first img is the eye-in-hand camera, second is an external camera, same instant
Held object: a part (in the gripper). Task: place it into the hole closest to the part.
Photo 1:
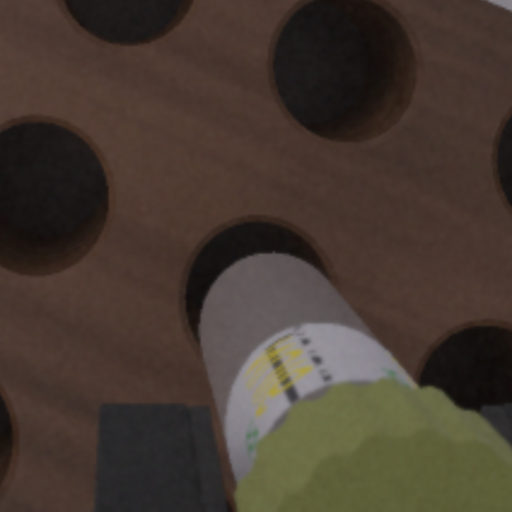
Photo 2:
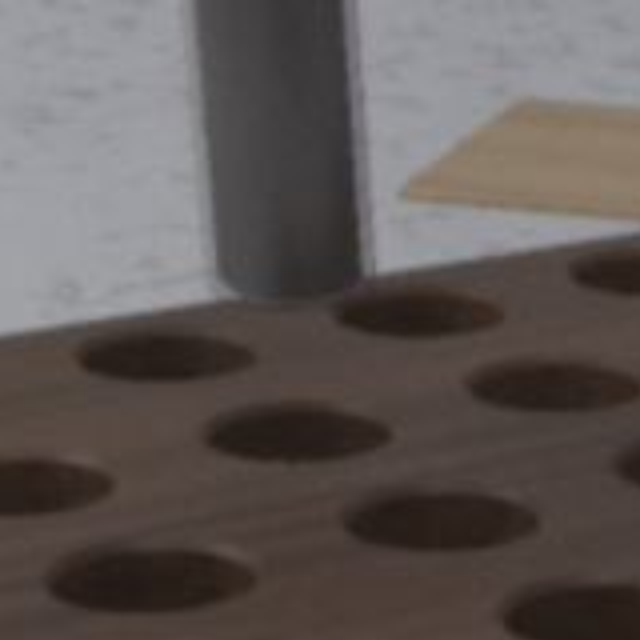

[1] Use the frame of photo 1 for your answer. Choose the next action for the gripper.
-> It's lined up and straight, so push it straight in.
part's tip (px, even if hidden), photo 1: (273, 331)
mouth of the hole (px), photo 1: (260, 302)
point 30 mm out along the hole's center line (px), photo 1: (286, 350)
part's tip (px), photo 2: (292, 289)
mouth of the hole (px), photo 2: (299, 430)
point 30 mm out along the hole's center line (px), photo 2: (278, 160)
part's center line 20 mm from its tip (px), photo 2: (276, 104)
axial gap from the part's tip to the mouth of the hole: 16.1 mm
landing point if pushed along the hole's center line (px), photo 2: (303, 431)
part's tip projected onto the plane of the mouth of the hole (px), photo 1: (260, 306)
